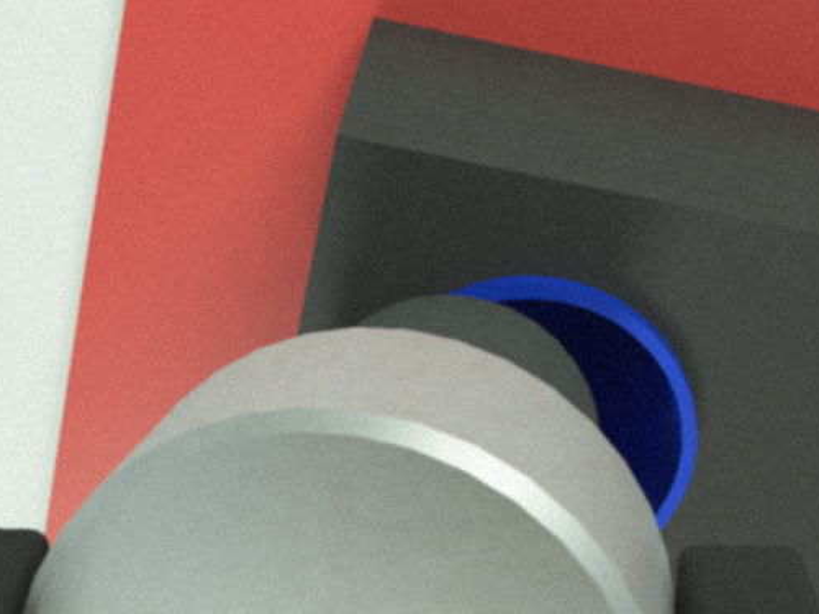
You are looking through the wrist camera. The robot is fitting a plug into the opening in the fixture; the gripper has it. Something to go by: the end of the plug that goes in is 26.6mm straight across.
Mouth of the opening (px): [527, 442]
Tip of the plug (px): [451, 437]
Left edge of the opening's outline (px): [372, 444]
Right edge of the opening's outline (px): [682, 439]
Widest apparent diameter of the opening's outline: 310 px
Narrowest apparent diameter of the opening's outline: 277 px
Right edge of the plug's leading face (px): [599, 442]
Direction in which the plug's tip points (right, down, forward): [0.13, -0.16, 0.98]
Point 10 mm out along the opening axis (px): [531, 502]
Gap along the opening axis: 4.7 mm
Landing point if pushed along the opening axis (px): [452, 411]
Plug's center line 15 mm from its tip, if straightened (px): [448, 536]
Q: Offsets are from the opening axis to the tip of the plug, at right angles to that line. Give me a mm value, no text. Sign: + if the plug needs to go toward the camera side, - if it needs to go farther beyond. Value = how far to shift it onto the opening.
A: -3.1
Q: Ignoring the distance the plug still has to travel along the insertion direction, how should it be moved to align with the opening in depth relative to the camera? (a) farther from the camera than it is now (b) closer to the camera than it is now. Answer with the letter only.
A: a
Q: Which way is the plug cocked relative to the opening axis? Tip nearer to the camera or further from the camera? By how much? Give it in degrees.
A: 7 degrees further
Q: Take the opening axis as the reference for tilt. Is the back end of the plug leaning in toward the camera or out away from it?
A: toward
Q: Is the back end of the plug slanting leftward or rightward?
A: It slants leftward.
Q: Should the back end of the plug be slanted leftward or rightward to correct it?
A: It should be slanted rightward.
